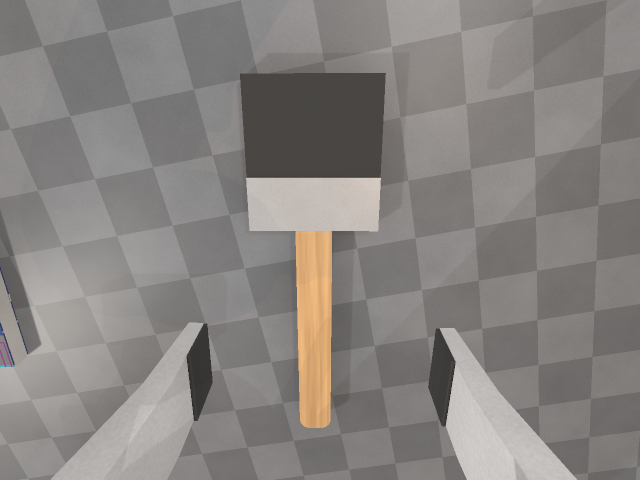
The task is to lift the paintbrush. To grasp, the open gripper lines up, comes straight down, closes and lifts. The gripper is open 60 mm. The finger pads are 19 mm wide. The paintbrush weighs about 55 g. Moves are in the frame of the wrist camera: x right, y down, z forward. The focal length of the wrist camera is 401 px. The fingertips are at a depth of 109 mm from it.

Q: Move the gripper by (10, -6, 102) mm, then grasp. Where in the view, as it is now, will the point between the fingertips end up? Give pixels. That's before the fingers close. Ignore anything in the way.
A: (339, 288)

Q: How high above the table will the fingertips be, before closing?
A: 8 mm

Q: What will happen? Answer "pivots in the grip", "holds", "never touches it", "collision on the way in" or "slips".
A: holds

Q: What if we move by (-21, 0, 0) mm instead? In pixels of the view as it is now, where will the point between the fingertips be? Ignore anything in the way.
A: (245, 355)

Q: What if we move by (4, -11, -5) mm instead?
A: (338, 318)

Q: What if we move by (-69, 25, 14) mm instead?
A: (93, 426)

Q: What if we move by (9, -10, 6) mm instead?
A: (352, 315)

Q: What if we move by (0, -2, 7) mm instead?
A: (320, 340)

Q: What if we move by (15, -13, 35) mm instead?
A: (361, 292)
